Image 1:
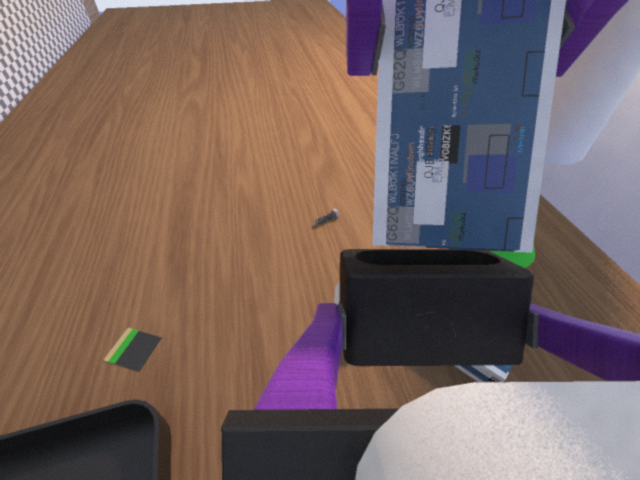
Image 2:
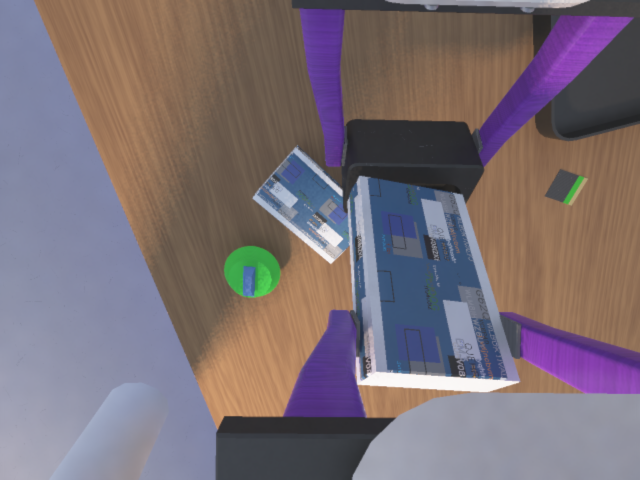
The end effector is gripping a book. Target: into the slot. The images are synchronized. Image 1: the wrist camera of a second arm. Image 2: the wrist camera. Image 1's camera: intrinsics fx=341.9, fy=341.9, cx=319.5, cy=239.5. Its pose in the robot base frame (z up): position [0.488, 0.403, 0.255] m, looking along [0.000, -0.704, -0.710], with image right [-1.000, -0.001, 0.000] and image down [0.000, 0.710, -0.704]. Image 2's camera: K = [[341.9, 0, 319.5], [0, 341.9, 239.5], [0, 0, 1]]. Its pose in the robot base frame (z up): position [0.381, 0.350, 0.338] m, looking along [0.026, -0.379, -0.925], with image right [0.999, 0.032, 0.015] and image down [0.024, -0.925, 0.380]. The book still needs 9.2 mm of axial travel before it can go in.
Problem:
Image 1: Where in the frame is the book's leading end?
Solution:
(446, 243)
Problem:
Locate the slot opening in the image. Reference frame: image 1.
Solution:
(425, 256)
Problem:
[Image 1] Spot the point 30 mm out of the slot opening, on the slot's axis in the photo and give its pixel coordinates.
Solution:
(430, 193)
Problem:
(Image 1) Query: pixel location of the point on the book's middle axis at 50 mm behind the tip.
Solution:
(455, 122)
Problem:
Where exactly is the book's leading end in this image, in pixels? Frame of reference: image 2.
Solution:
(403, 198)
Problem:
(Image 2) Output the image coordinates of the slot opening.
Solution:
(404, 199)
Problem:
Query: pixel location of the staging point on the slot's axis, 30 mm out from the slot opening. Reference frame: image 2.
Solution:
(412, 239)
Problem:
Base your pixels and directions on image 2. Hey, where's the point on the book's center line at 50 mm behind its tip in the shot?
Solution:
(416, 275)
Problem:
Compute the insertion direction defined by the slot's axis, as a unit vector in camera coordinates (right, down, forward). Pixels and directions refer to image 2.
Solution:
[0.00, -0.82, 0.57]
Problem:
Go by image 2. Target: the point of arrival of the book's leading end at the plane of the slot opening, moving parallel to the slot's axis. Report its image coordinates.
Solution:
(401, 186)
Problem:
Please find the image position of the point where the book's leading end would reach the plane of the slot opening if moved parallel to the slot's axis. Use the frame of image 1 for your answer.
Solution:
(444, 263)
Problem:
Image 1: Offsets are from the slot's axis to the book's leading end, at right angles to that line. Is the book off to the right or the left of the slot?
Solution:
It's off to the right.
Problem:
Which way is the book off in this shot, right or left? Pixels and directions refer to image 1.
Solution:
It's off to the right.
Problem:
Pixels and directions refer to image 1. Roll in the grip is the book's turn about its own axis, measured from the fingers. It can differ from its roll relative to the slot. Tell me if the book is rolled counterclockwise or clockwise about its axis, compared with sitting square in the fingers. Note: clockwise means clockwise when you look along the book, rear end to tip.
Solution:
Clockwise
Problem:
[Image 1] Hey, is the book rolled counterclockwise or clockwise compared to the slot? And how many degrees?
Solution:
Clockwise, 13°
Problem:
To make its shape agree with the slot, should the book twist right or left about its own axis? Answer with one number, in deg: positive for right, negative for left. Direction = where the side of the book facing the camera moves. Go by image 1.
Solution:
13
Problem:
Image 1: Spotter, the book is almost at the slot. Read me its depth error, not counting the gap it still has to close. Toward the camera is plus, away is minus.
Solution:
+8.9 mm
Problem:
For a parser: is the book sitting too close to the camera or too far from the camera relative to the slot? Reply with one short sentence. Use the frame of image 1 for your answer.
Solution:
It is too close to the camera.
